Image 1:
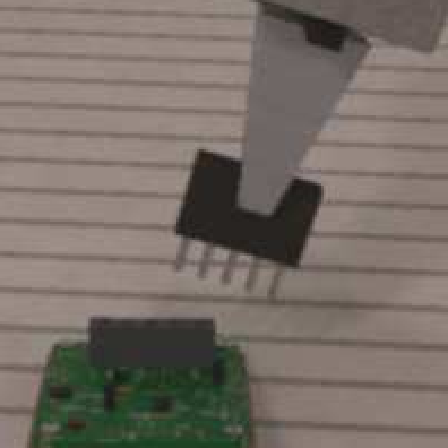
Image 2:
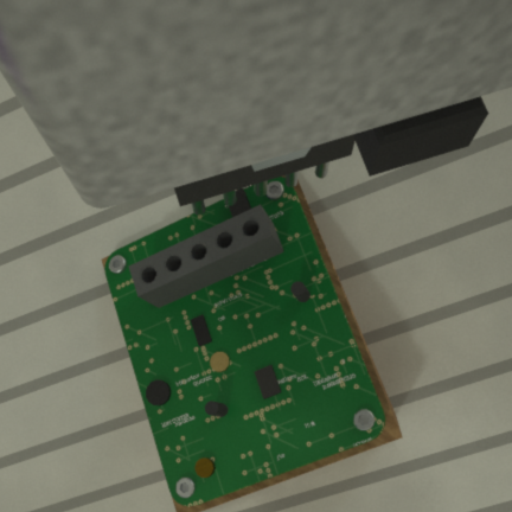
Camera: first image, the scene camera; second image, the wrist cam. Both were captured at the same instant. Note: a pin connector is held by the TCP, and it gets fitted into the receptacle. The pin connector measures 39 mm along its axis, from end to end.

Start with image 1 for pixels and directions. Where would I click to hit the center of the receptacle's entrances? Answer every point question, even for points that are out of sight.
(152, 322)

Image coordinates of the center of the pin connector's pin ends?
(224, 283)

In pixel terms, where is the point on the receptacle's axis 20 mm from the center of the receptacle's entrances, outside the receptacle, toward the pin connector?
(152, 263)

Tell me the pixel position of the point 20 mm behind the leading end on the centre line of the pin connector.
(242, 226)

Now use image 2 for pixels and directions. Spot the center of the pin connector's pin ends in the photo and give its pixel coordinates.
(260, 190)

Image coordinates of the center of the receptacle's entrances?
(198, 251)

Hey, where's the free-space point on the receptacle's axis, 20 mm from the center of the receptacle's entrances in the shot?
(167, 224)

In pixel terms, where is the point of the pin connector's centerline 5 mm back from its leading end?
(260, 180)

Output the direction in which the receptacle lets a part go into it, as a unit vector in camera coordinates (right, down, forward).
[0.26, 0.16, 0.95]

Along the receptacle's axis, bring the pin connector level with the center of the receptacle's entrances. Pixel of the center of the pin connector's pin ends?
(273, 211)

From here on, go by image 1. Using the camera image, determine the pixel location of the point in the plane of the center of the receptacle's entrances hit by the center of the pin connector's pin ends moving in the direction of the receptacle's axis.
(223, 321)

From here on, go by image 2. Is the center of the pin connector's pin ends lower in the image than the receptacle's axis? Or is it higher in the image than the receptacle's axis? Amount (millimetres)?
higher, 9.2 mm

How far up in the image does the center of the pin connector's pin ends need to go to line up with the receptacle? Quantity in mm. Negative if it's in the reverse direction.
-9.2

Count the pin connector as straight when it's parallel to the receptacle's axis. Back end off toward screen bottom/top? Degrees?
Toward screen top, 2°

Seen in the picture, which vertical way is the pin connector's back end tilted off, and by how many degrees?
Up, 2°

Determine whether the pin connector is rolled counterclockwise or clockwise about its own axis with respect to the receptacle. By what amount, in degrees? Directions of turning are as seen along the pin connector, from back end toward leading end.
clockwise, 1°

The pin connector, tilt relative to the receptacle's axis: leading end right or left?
left

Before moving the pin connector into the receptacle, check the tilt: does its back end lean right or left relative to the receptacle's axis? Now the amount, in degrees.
right, 16°

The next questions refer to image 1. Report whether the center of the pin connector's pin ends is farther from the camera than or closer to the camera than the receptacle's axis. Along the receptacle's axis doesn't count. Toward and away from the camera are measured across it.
farther
